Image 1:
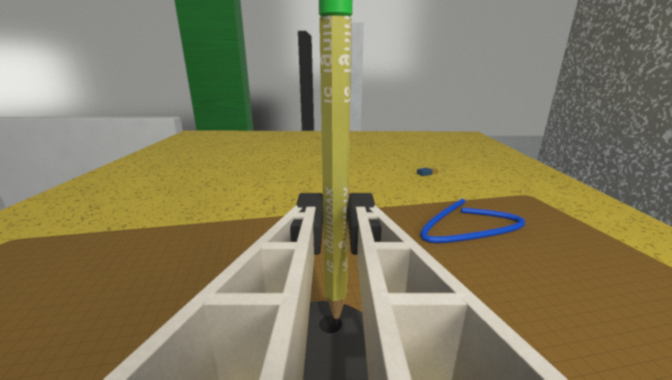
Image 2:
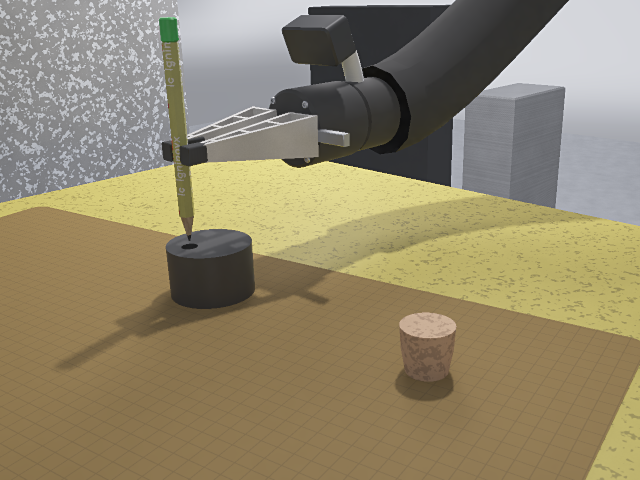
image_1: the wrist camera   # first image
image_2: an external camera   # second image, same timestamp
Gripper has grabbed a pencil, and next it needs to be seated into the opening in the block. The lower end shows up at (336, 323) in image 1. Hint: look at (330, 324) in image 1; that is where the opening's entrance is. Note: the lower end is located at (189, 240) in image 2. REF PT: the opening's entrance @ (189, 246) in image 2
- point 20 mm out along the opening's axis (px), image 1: (330, 291)
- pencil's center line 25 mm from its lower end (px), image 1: (336, 280)
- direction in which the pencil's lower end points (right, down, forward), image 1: [0.00, 0.93, 0.38]
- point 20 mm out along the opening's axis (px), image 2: (186, 217)
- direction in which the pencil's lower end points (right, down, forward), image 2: [0.03, 0.94, 0.34]
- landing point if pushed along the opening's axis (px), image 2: (189, 244)
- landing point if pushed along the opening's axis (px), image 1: (336, 327)
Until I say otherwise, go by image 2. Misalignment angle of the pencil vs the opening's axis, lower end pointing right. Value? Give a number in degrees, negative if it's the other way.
0
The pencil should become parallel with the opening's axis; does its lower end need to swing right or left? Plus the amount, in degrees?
0°
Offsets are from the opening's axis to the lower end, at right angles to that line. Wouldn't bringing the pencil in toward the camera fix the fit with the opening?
Yes
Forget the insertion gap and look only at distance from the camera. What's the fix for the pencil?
Move it toward the camera.
